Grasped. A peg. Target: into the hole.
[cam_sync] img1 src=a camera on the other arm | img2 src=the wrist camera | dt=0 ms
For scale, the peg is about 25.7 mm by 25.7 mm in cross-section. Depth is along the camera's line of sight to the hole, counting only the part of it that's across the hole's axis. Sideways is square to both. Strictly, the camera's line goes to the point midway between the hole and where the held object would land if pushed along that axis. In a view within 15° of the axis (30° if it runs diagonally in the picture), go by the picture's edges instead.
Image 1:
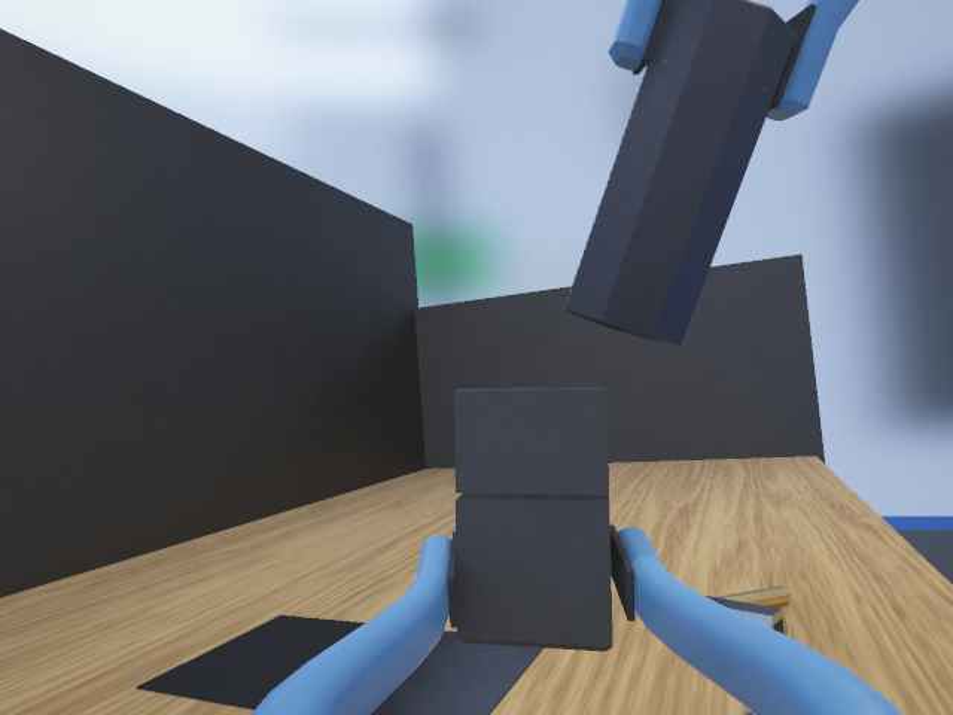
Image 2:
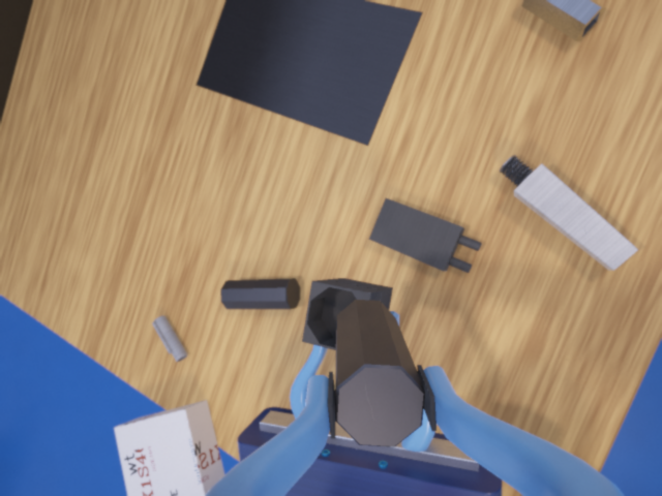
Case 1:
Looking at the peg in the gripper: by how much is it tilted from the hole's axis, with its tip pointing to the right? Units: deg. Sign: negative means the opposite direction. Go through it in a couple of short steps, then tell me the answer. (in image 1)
Tip at (619, 328)
50 mm back along its center line: (699, 103)
If it were straight, that would be at (613, 109)
The difference has a component of 81.0 px to the right
At about 4.72 px/mm, that's 81.0 / 4.72 = 17.2 mm
Its rear end leans asin(17.2 / 50) = 20° that way, so its tip points to the left
=> -20

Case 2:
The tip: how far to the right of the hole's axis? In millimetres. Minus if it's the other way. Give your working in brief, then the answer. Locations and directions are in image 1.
Tip at (619, 328), hole at (535, 388)
Gap along the axis ≈ 13.2 mm
Pushed straight in, it lands at (620, 387)
Its miss has a component of 84.8 px to the right
Scale that way ≈ 4.52 px/mm
Offset = 84.8 / 4.52 = 18.8 mm
=> 18.8

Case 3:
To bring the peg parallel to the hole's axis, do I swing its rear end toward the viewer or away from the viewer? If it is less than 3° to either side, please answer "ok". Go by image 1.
Away
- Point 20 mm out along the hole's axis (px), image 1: (534, 300)
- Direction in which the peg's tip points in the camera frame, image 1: [-0.30, 0.94, 0.16]
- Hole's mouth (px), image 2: (335, 318)
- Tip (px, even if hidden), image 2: (365, 327)
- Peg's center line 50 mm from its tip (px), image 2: (375, 381)
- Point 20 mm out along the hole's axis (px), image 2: (320, 323)
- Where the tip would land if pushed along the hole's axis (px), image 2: (373, 323)

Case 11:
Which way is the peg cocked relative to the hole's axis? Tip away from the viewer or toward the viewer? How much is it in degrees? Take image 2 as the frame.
Away, 12°

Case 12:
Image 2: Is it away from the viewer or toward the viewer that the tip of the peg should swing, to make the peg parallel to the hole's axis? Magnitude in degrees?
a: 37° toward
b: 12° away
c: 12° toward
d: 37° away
c
